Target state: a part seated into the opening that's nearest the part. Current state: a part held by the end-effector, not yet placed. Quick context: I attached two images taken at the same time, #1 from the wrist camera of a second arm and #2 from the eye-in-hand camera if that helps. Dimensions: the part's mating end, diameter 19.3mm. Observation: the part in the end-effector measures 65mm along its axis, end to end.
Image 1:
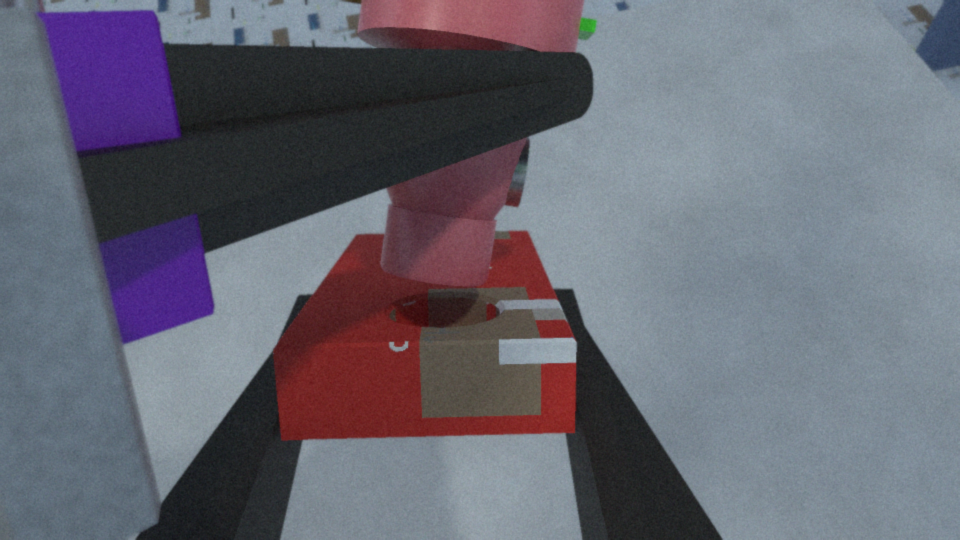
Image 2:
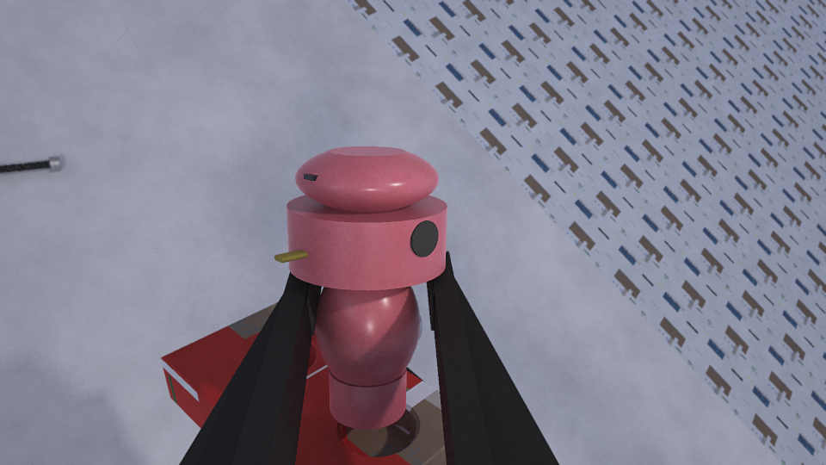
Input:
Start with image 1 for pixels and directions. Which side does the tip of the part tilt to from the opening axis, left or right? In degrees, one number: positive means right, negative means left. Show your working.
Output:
Tip at (433, 275)
30 mm back along its center line: (458, 105)
If it were straight, that would be at (427, 102)
The difference has a component of 30.8 px right
At about 5.88 px/mm, that's 30.8 / 5.88 = 5.2 mm
Its rear end leans asin(5.2 / 30) = 10° that way, so its tip points left
Final answer: -10
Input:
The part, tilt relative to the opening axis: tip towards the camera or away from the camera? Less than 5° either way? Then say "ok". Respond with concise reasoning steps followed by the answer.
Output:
If it were straight, the part would be seen about 75° from end-on
It's seen about 82° from end-on
Its rear end leans 82 - 75 = 7° away from the camera, so its tip points towards the camera
Final answer: towards
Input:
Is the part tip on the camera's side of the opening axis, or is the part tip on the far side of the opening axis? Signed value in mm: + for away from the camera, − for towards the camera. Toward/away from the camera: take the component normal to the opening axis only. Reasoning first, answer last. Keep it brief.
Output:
Image 1: tip at (433, 275), opening at (444, 308)
Image 2: tip at (368, 409), opening at (378, 425)
Let g be the gap along the axis, d the offset away from image 1's camera, and s the offset to the right in image 1
s ≈ -1.8 mm
In image 1 it looks 5.9 mm out along the axis: 0.95 g + 0.3 d = 5.9
In image 2 it looks -2.4 mm across the axis (right is positive): -0.67 d + 0.74 s = -2.4
Solving: g = 5.7 mm, d = 1.6 mm
Final answer: 1.6
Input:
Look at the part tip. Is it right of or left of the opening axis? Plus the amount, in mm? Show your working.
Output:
Tip at (433, 275), opening at (444, 308)
Gap along the axis ≈ 5.7 mm
Pushed straight in, it lands at (434, 305)
Its miss has a component of 10.0 px left
Scale that way ≈ 5.59 px/mm
Offset = 10.0 / 5.59 = 1.8 mm
Final answer: 1.8 mm left
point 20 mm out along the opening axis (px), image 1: (441, 196)
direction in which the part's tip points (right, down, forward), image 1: [-0.15, 0.98, 0.13]
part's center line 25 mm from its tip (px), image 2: (367, 317)
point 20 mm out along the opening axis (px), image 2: (374, 363)
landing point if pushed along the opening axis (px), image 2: (369, 426)
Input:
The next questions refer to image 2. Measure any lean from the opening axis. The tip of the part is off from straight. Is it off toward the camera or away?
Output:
toward
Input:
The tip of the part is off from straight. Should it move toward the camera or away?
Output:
away
